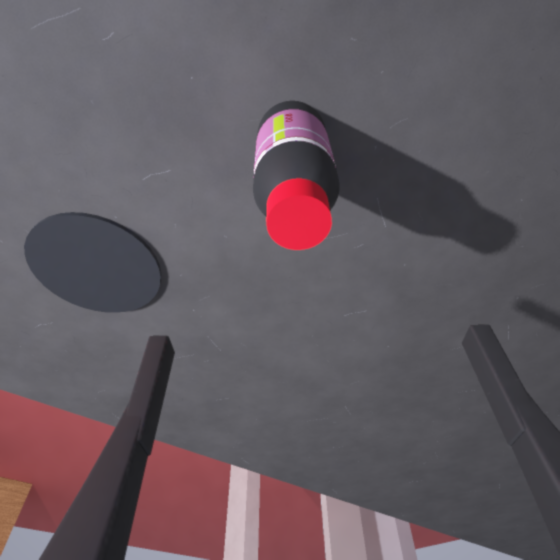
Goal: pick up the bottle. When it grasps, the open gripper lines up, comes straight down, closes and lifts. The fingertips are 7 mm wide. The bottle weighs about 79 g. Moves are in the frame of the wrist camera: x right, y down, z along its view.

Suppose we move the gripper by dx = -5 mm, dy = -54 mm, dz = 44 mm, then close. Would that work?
Yes

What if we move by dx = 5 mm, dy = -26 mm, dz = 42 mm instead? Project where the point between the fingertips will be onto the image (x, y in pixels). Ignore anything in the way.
(318, 267)

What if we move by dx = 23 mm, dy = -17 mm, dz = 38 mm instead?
(360, 286)
